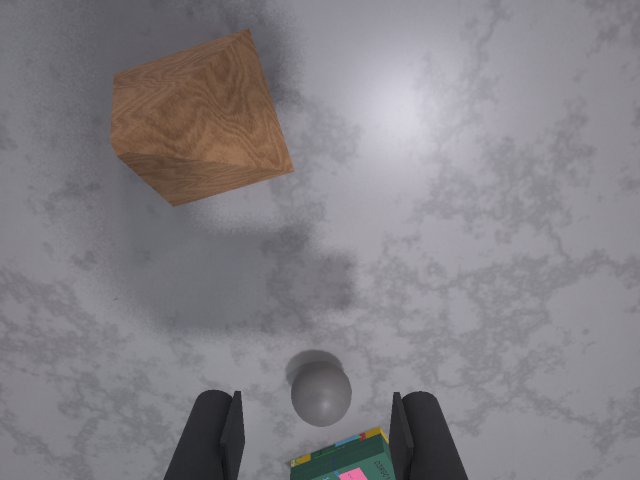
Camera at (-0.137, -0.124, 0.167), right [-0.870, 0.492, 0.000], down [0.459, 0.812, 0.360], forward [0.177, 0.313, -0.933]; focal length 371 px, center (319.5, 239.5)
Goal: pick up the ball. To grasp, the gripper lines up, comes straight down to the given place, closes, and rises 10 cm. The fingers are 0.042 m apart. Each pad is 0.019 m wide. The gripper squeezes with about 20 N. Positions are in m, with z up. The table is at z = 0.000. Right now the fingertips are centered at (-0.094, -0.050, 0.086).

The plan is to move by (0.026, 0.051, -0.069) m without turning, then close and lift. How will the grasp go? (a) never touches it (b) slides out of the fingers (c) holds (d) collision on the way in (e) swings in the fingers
c

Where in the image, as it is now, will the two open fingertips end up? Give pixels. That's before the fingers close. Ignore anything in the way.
(282, 393) and (363, 393)

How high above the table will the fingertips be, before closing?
0.017 m

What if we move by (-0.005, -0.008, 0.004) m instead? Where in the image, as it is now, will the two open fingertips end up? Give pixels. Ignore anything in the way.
(239, 402) and (396, 404)

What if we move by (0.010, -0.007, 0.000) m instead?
(200, 414) and (347, 415)

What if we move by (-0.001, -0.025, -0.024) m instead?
(217, 304) and (347, 306)
